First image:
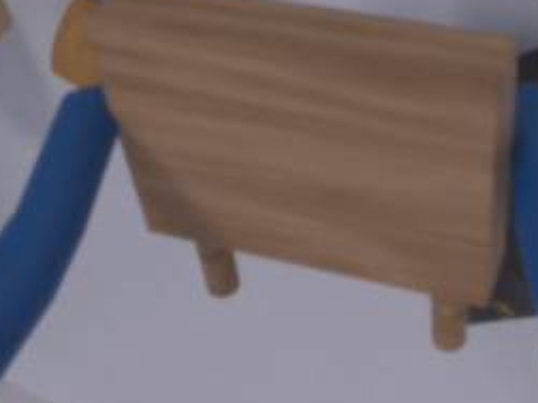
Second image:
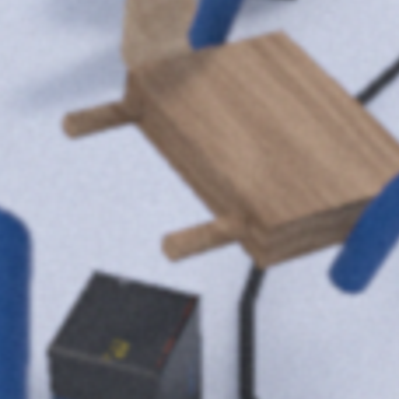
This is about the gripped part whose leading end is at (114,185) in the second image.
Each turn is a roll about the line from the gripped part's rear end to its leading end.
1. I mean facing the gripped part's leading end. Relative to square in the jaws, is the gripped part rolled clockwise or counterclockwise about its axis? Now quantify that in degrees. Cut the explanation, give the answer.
counterclockwise, 16.4 degrees
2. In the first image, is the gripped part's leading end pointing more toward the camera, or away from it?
away
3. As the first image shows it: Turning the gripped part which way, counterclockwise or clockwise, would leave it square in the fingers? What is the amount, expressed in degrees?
counterclockwise, 16.4 degrees
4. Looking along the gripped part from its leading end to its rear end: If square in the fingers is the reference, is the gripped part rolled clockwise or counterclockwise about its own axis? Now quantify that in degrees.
counterclockwise, 16.4 degrees
